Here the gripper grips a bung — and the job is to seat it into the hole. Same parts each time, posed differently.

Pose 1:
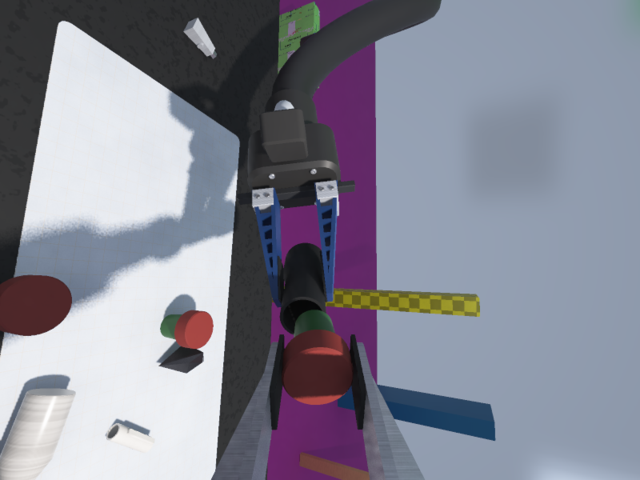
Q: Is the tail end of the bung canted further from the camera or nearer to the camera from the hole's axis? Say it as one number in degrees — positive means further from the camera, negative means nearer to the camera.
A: 0
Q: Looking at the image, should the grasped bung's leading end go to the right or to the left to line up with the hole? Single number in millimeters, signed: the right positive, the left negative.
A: -6.7
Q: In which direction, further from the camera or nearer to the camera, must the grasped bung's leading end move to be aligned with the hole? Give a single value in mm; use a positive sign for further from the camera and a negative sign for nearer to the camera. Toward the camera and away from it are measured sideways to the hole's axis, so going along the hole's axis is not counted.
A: -1.0
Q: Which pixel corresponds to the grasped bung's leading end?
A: (313, 325)

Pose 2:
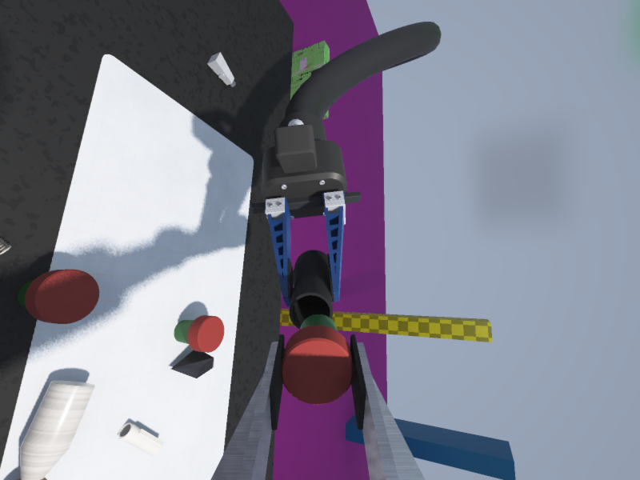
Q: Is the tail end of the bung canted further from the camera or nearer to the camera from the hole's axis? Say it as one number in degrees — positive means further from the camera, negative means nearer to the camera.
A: -5
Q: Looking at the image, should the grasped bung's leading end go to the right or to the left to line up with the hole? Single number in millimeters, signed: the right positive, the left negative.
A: -5.3
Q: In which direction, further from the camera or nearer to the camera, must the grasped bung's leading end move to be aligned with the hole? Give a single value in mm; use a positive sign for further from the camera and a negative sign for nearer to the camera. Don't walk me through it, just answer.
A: -2.3
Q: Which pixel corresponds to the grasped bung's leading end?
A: (318, 331)

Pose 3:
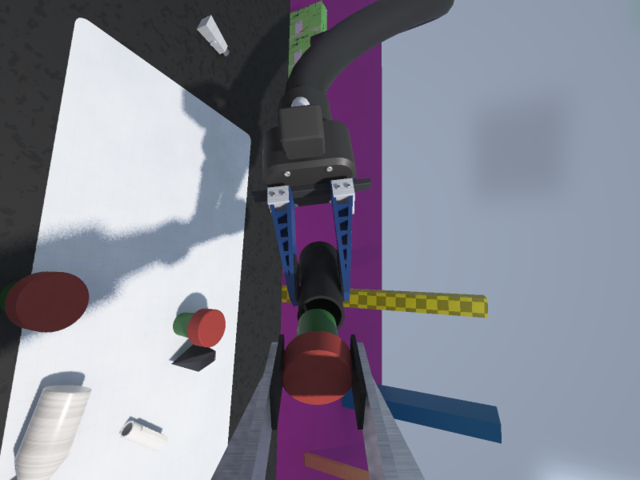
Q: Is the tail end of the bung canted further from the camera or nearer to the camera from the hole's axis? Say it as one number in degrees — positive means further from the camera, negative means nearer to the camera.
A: 3
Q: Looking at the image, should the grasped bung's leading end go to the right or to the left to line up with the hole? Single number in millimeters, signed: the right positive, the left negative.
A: 2.6
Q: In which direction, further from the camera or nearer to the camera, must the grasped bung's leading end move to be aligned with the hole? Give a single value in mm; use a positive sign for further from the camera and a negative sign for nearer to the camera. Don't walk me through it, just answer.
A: -2.2
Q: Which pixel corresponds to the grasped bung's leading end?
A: (317, 324)

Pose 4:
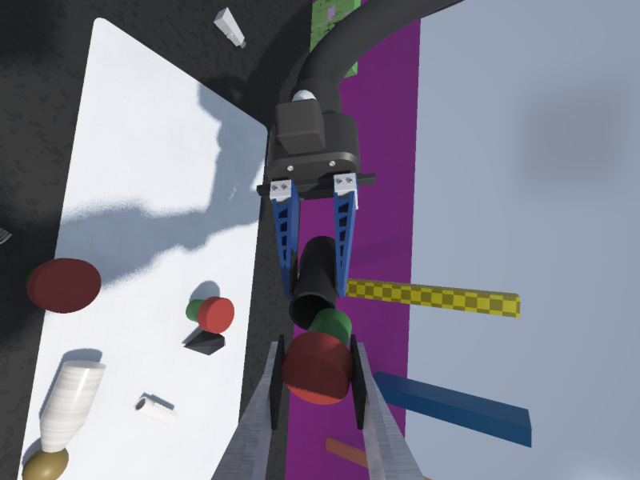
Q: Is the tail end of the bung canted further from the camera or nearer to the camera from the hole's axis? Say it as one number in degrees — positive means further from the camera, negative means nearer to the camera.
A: 5
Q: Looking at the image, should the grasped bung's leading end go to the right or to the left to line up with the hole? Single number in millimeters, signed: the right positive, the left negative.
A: -14.2
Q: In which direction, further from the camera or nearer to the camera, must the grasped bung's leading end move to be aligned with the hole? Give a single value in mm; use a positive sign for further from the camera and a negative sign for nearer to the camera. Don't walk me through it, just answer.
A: -0.8
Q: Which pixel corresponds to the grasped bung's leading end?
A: (333, 323)

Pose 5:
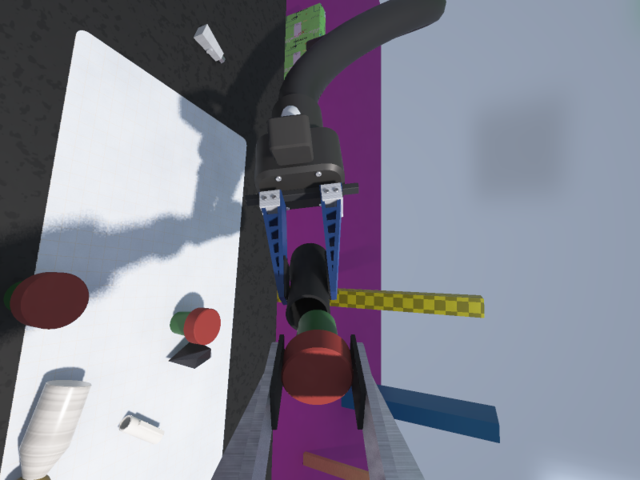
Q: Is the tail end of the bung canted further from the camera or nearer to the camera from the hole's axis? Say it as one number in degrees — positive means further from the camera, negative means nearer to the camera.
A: 0
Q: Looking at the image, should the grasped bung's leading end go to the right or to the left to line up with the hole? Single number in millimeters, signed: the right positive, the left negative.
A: -6.0
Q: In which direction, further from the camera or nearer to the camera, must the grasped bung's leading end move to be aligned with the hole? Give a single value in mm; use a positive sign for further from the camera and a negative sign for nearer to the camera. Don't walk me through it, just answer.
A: 2.1
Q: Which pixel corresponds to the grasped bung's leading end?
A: (317, 325)

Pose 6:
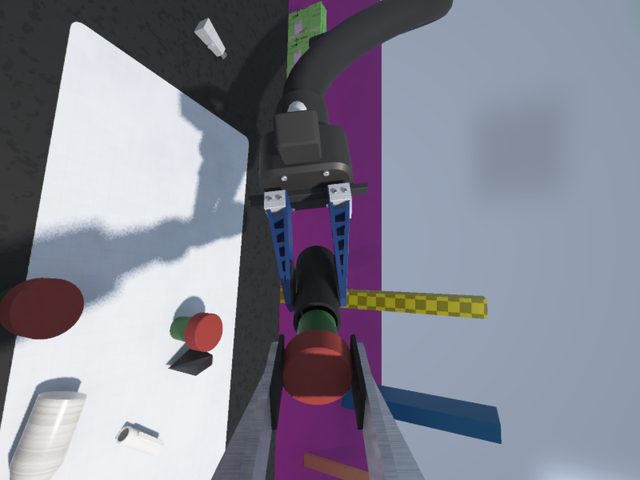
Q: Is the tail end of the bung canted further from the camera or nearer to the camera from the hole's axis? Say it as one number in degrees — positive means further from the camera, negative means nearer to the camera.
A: 0
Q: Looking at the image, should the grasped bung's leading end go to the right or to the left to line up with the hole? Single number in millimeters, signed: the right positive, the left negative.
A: 0.0
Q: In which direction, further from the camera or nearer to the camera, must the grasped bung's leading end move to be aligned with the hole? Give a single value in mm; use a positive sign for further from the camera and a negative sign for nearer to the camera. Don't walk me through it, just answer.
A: 0.0
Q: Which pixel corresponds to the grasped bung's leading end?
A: (317, 325)

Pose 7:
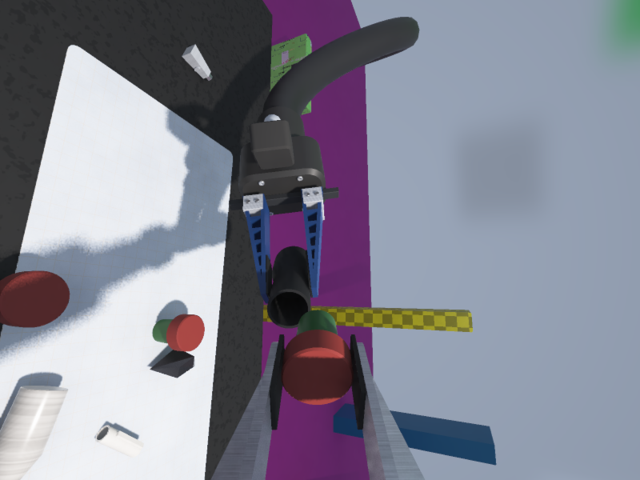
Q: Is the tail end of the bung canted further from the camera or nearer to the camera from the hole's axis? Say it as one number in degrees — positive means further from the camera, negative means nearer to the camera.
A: 4
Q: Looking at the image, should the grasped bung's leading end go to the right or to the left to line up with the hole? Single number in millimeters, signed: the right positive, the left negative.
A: -18.4
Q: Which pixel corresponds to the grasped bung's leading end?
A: (317, 325)

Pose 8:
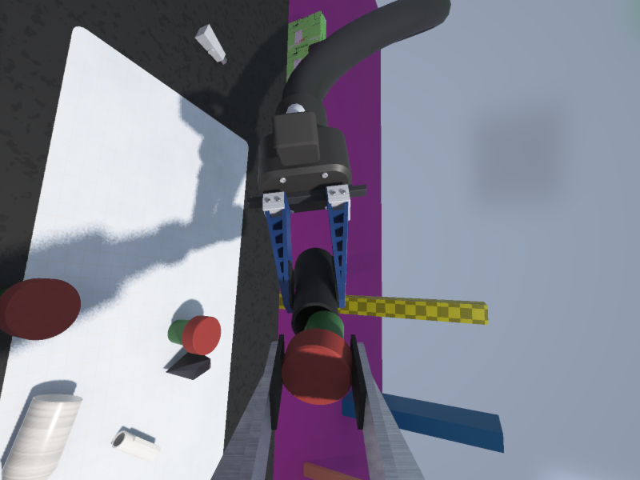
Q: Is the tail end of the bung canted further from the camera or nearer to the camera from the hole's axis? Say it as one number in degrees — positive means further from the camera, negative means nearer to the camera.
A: -1
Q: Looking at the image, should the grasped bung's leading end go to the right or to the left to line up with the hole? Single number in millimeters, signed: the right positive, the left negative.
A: -6.2
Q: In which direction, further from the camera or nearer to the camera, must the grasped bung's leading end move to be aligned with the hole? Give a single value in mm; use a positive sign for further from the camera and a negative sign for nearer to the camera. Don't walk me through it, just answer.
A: -1.4
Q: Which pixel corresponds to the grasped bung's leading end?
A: (325, 327)
